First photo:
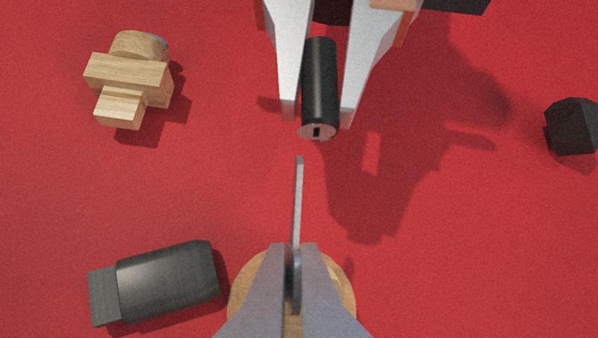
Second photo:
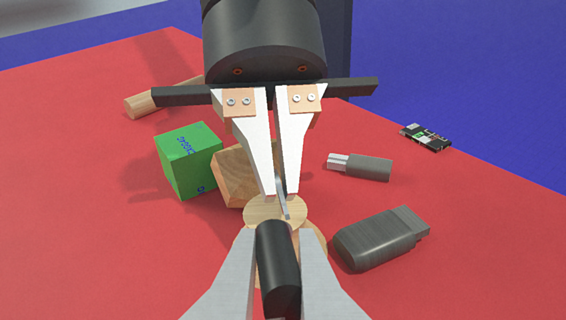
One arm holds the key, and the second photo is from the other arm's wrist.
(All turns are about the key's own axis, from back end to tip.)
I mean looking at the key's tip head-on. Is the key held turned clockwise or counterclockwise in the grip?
counterclockwise
